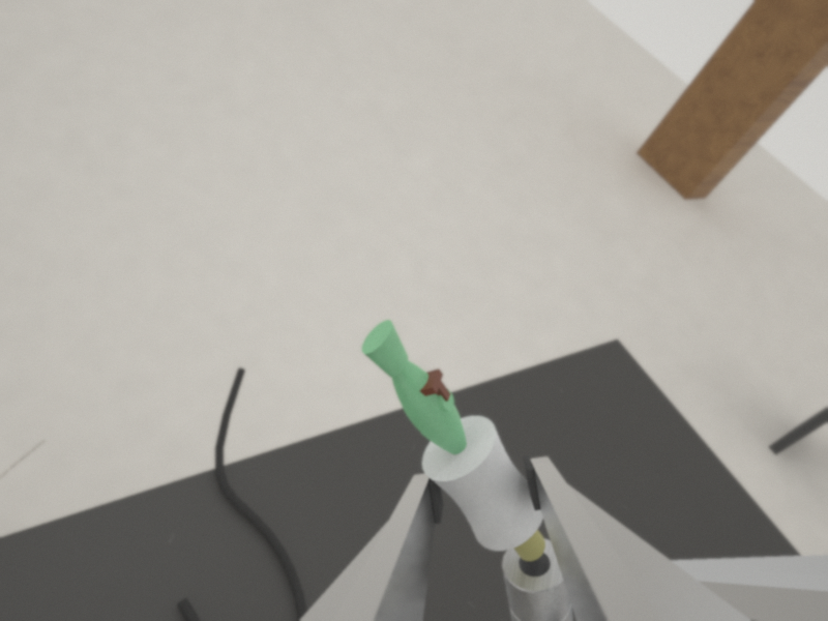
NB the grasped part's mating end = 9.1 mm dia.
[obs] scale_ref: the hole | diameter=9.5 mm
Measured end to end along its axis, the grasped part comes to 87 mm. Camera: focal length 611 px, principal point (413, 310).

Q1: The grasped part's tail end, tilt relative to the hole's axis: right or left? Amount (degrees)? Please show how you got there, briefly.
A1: Tip at (532, 548)
50 mm back along its center line: (450, 436)
If it were straight, that would be at (514, 421)
The difference has a component of 65.9 px left
At about 3.79 px/mm, that's 65.9 / 3.79 = 17.4 mm
Its tail end leans asin(17.4 / 50) = 20° that way, so its tip points right
So: 20° left
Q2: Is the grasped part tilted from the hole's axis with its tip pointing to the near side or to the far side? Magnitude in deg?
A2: 0°
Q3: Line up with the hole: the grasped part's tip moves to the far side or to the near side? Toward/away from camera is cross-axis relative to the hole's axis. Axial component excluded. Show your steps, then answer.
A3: Tip at (532, 548), hole at (534, 563)
Gap along the axis ≈ 3.5 mm
Pushed straight in, it lands at (533, 555)
Its miss has a component of 7.4 px to the far side
Scale that way ≈ 2.86 px/mm
Offset = 7.4 / 2.86 = 2.6 mm
So: Near side
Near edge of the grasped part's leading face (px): (533, 560)
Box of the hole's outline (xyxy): [518, 549, 550, 577]
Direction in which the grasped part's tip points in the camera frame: [0.52, 0.75, 0.41]
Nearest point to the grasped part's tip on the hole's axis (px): (533, 555)
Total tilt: 20°
